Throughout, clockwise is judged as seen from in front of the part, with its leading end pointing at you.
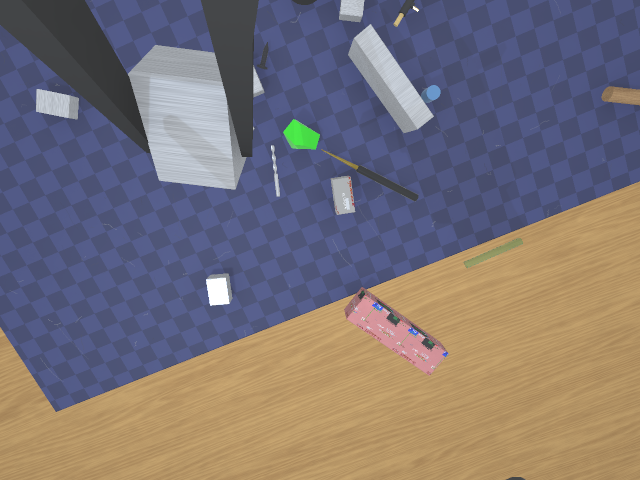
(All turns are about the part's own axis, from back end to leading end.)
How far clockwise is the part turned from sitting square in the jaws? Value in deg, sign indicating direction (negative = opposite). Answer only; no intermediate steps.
-8
